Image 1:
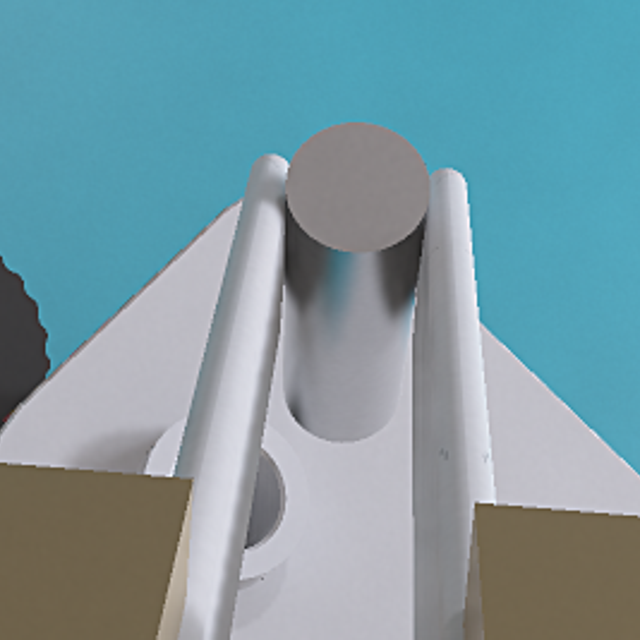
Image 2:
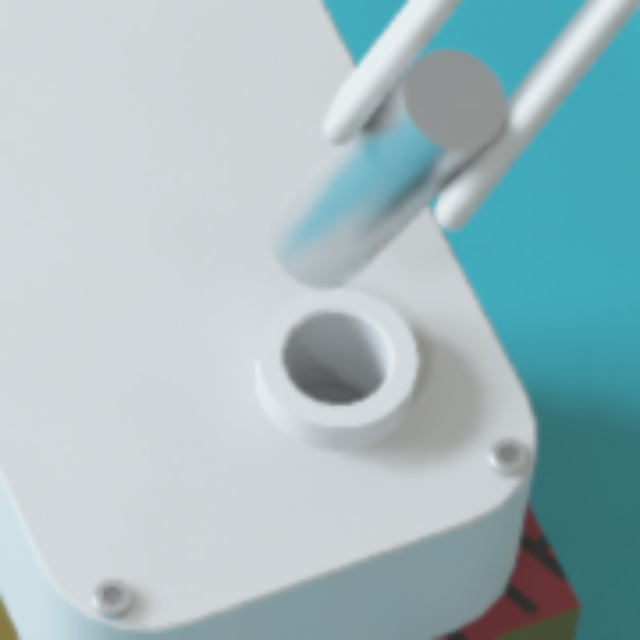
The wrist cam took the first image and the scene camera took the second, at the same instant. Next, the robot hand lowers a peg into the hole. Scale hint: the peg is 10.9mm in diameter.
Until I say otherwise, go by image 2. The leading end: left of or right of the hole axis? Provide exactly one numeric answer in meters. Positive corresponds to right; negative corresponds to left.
-0.004
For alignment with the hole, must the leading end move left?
no
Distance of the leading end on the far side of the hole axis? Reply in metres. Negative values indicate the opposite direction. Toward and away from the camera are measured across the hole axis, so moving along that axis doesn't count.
-0.001
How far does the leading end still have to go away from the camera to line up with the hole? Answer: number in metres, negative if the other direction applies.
0.001
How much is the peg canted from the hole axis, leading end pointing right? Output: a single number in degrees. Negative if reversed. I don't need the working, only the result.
-17
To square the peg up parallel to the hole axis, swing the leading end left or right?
right
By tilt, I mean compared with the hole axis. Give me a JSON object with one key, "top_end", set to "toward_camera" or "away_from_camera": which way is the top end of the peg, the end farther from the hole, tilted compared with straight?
{"top_end": "toward_camera"}
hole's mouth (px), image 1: (227, 492)
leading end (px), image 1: (342, 385)
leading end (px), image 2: (318, 241)
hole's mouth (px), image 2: (337, 356)
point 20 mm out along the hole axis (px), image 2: (349, 265)
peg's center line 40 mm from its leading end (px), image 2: (452, 103)
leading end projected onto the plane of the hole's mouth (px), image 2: (304, 363)
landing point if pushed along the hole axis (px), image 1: (255, 471)
